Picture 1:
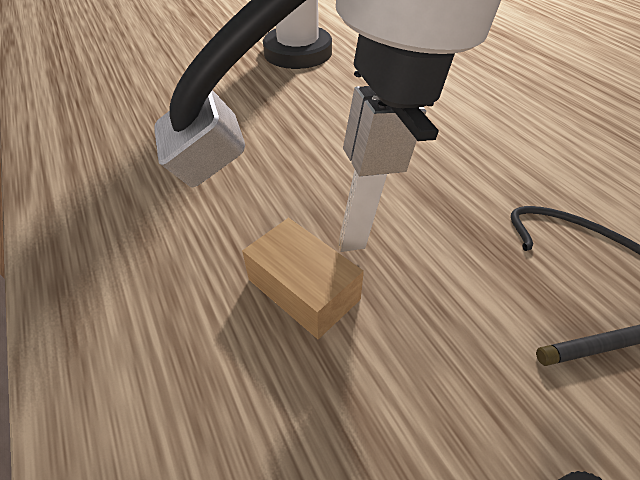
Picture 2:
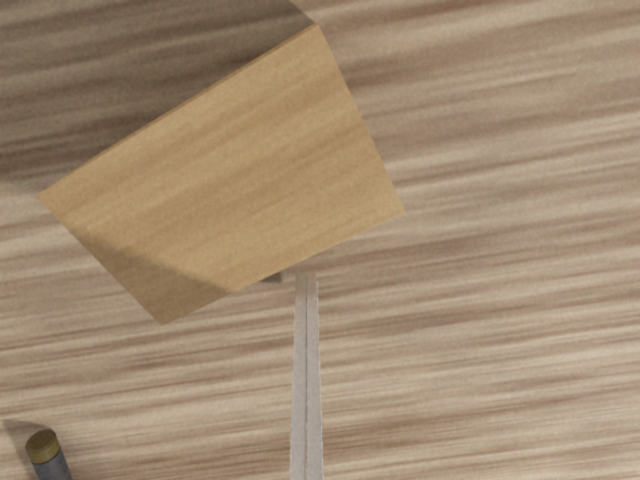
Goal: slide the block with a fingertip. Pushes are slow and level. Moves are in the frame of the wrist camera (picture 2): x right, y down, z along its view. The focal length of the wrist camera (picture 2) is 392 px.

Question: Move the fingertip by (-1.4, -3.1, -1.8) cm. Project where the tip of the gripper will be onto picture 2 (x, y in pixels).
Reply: (253, 194)

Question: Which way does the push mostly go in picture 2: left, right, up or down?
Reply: up

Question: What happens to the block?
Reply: It slides along with almost no turn.
